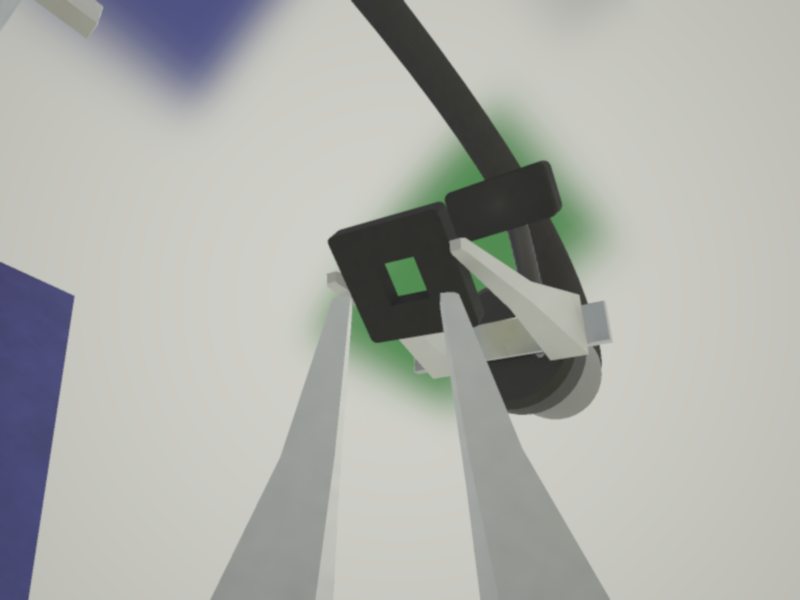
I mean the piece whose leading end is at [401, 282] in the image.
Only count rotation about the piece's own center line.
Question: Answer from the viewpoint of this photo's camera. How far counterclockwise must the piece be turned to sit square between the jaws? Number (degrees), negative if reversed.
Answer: 0
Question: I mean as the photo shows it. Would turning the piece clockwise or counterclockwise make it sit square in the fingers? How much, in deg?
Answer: 0 degrees
